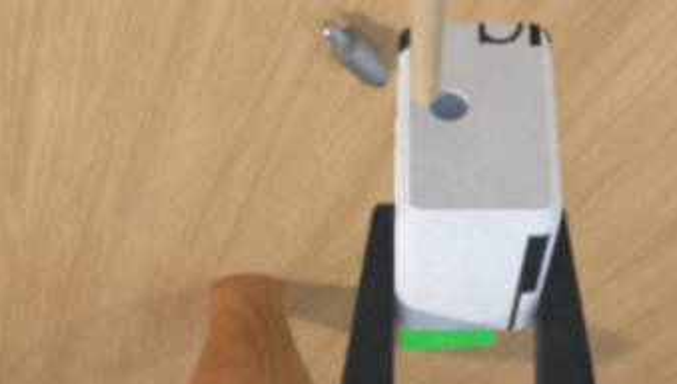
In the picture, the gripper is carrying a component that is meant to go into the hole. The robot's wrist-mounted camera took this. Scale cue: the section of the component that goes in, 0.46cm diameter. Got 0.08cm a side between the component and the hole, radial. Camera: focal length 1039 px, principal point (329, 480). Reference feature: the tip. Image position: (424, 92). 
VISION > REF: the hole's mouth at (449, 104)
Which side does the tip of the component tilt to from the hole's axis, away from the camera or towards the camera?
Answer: away
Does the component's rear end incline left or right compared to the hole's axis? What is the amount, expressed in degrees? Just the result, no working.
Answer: 0.2 degrees left
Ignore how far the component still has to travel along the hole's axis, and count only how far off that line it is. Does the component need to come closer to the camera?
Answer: No.
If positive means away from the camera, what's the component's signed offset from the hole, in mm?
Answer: -1 mm
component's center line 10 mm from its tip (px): (426, 45)
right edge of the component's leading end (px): (439, 92)
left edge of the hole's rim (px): (429, 103)
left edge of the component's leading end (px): (408, 91)
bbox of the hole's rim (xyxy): [429, 89, 469, 120]
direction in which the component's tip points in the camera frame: [0.06, 0.30, 0.95]
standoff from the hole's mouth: 4 mm
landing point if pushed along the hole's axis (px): (423, 111)
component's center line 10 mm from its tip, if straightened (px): (427, 40)
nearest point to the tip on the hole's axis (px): (450, 85)
